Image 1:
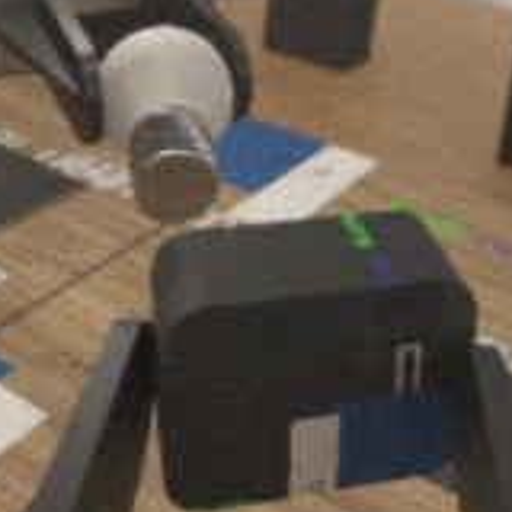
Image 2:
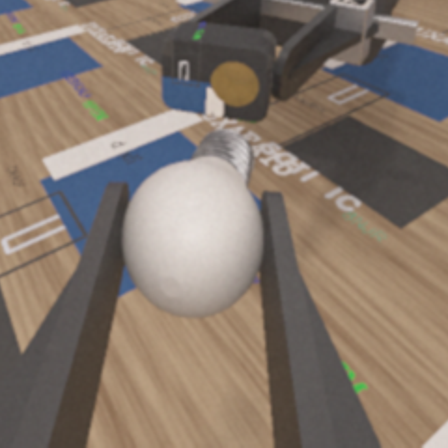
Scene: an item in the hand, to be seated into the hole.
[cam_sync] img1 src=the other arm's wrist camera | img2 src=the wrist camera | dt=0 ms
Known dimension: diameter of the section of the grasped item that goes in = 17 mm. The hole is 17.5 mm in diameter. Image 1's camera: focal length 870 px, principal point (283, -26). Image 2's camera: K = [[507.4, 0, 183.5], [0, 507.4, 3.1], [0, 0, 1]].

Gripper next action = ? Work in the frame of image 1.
Tilt the item's tail end 5° away from the camera, pivoting on its leading end. Move the item 5 mm right and 1 mm towards the camera. Then push it straight in.
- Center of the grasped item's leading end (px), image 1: (176, 189)
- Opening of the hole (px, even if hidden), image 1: (239, 314)
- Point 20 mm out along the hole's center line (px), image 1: (219, 237)
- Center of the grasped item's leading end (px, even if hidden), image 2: (226, 154)
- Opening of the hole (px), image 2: (234, 84)
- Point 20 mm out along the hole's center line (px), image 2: (223, 111)
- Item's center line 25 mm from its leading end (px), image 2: (205, 205)
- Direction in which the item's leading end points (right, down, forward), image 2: [0.28, -0.21, 0.93]
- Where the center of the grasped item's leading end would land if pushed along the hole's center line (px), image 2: (248, 91)
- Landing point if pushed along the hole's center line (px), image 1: (204, 330)

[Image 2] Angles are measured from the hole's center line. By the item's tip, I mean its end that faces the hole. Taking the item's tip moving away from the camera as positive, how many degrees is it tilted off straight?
4°
